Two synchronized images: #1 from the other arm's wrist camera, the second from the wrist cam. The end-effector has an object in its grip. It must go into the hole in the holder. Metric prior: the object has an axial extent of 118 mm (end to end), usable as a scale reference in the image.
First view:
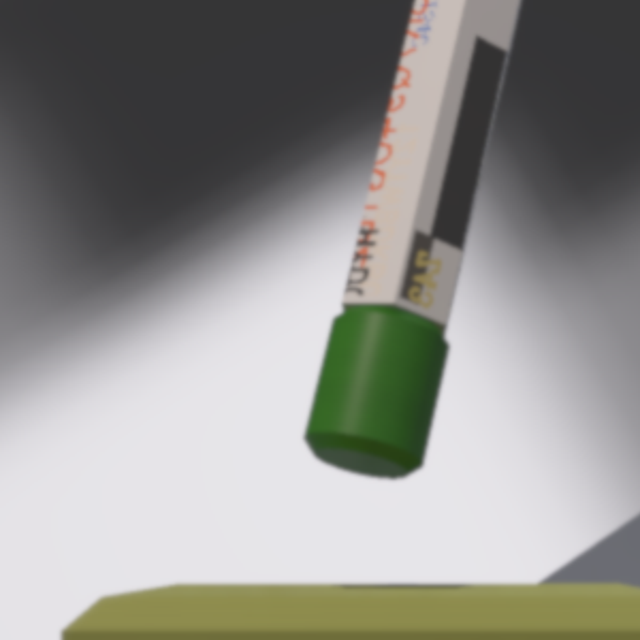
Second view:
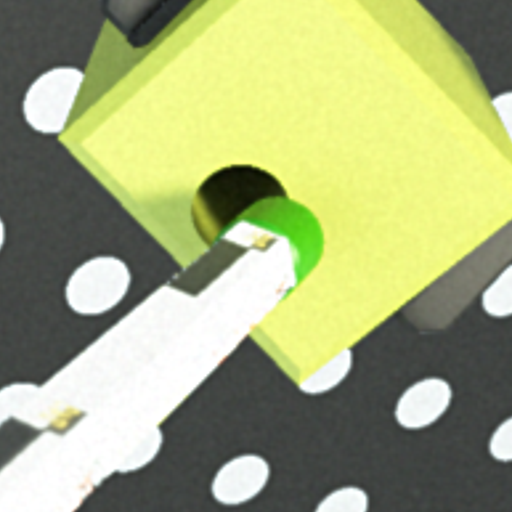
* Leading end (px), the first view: x=360, y=464
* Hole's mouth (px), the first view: x=402, y=585
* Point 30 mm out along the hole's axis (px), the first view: x=402, y=213
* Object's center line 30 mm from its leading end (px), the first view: x=441, y=121
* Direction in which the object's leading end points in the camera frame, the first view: [-0.21, 0.94, -0.26]
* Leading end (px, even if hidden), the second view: x=282, y=237
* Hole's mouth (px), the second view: x=240, y=211
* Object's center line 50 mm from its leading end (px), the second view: x=123, y=382
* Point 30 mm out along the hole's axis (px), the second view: x=238, y=296
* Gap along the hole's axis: 10 mm
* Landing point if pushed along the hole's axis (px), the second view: x=281, y=212
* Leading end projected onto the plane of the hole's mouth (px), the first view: x=360, y=587
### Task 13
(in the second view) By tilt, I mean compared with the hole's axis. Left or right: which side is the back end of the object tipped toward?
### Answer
Left
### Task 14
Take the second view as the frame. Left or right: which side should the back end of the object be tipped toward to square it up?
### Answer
Right
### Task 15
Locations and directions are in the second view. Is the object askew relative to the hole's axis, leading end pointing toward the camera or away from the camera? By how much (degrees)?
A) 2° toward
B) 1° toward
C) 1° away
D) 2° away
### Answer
D
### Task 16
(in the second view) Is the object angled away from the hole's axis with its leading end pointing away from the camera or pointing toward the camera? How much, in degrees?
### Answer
Away, 2°
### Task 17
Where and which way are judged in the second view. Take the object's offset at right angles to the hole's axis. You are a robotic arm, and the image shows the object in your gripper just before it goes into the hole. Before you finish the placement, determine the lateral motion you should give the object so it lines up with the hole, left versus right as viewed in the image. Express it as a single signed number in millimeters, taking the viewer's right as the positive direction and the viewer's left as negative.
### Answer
-5 mm
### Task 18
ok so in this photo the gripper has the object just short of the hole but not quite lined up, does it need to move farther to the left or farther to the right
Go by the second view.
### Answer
farther to the left
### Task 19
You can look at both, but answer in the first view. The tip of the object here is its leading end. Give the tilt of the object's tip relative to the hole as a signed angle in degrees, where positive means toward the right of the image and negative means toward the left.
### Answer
-13°
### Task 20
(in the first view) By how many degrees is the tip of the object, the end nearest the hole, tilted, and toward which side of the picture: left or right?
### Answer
13° to the left
